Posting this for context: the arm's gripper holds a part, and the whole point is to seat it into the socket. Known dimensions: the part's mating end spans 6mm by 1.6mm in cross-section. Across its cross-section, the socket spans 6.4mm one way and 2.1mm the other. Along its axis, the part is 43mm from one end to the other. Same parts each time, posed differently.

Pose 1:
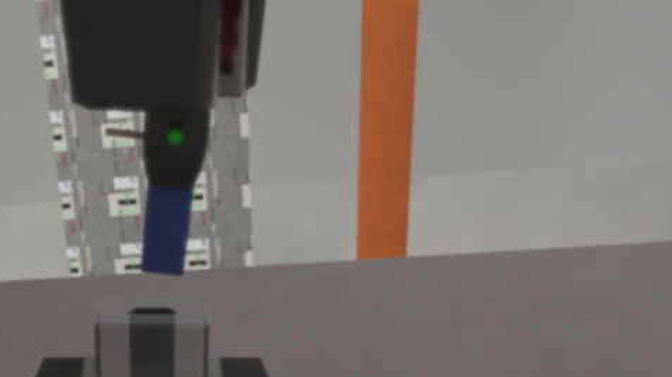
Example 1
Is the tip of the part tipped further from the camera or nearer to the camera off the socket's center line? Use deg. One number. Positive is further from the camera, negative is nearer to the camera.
9
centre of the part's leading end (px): (161, 271)

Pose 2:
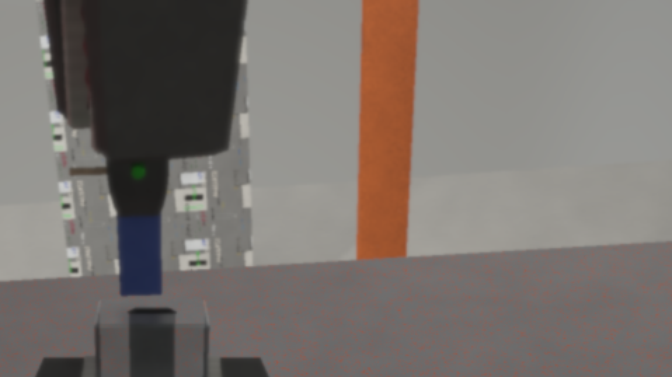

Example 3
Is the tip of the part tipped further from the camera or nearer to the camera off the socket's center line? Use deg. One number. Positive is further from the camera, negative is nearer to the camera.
11
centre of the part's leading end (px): (141, 292)

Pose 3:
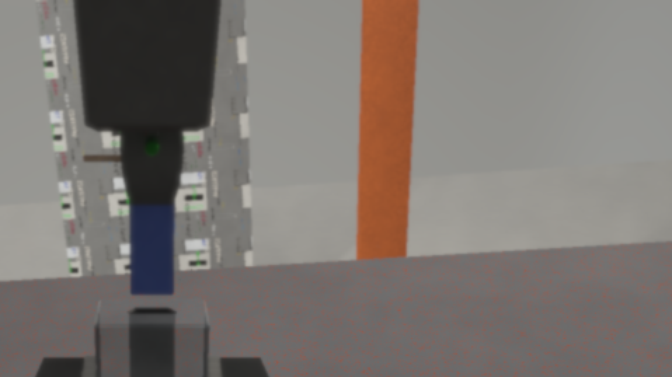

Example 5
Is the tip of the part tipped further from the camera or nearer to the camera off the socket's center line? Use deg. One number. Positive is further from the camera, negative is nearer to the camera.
0
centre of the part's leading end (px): (152, 292)

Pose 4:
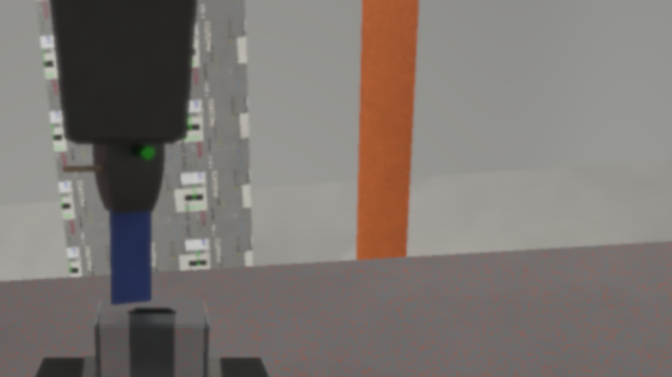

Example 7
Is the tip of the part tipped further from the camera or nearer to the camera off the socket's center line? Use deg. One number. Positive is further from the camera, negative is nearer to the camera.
-5
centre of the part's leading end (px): (129, 301)

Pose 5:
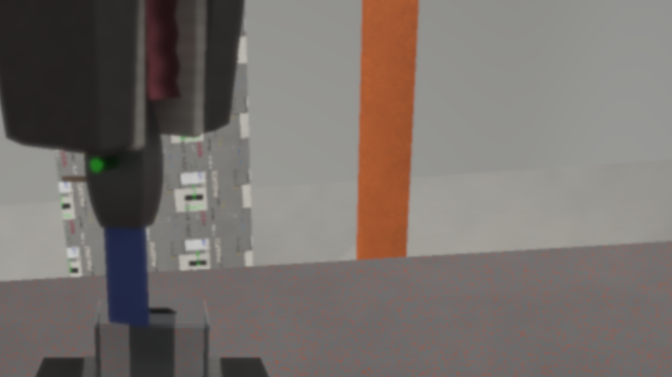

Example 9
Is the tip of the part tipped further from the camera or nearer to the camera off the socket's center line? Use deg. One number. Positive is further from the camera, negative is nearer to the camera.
-5
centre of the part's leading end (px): (131, 322)
